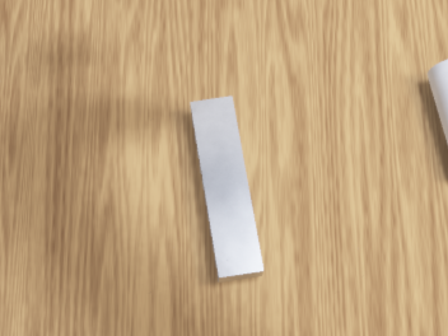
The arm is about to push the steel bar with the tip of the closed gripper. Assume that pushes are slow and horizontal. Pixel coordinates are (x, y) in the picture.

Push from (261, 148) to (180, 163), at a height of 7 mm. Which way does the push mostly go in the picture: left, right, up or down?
left

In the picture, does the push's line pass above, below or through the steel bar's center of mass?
Above it

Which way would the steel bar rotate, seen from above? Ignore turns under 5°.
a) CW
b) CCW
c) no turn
b
